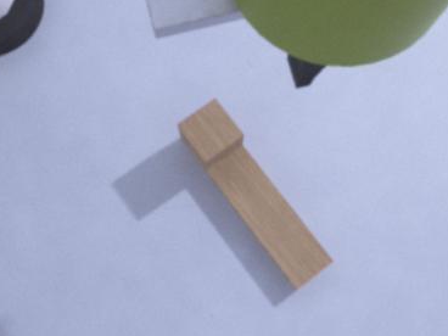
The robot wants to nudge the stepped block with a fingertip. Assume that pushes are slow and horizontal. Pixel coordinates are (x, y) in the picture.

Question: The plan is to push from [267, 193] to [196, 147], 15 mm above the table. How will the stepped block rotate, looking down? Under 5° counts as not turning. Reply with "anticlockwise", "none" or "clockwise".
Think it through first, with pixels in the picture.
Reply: In the picture, it goes mostly left.
The center of mass is at [240, 177].
The push's line passes through the center of mass.
Pushing left, through the center of mass, slides it with almost no turn.
Answer: none
